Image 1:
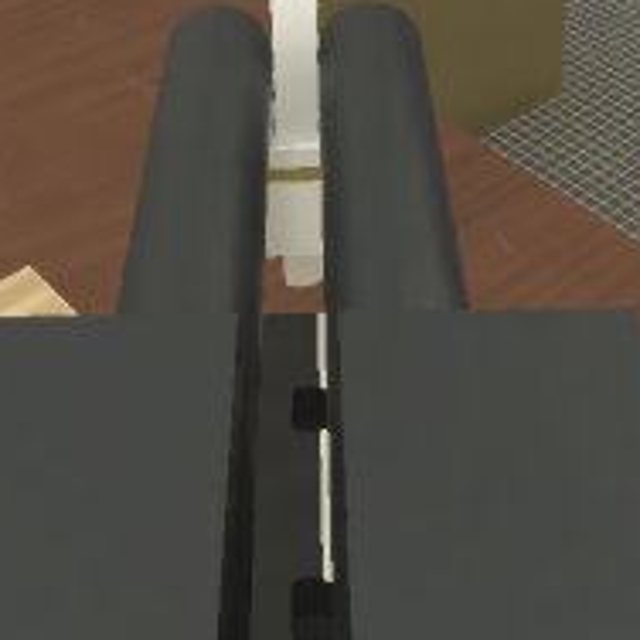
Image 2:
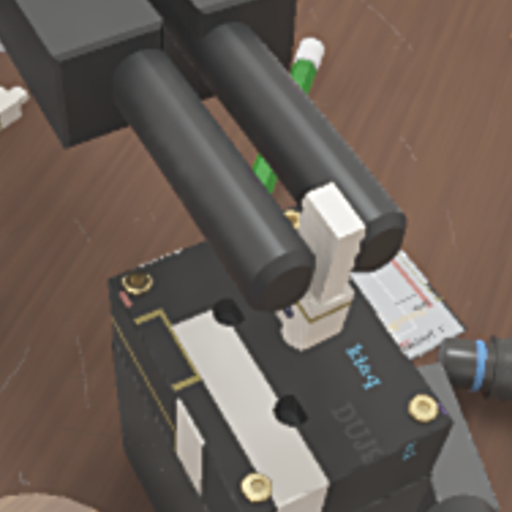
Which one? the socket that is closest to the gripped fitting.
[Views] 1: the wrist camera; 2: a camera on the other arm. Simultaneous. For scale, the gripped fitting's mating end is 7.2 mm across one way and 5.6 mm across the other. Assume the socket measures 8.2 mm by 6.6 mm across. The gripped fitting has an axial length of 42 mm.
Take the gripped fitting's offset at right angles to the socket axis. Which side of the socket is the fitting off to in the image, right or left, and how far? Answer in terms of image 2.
Left, 1 mm
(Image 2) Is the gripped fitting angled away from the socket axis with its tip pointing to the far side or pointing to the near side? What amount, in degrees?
far side, 5°
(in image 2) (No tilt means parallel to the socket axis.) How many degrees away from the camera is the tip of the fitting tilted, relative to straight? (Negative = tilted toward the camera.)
5°
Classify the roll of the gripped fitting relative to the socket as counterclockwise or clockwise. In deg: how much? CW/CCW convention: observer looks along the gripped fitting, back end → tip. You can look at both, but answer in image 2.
counterclockwise, 2°
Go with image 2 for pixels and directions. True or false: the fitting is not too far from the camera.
False
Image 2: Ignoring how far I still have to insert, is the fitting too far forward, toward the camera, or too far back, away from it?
It's too far back.
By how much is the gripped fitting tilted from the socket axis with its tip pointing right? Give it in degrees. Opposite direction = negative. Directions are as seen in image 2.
-4
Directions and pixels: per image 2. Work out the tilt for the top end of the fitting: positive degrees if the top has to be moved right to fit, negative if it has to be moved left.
-4°
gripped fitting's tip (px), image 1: [300, 270]
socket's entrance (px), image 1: [309, 408]
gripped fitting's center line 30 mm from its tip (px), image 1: [294, 61]
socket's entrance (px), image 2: [291, 410]
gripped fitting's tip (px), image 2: [299, 332]
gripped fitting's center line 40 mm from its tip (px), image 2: [333, 217]
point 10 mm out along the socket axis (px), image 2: [295, 387]
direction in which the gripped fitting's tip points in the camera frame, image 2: [-0.01, 0.46, 0.89]
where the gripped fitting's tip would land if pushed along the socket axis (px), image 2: [288, 400]
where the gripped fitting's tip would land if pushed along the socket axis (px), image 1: [304, 424]
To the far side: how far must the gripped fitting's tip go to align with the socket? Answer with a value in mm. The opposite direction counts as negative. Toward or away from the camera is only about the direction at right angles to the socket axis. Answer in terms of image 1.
3
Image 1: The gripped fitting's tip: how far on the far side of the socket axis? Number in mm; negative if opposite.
-3
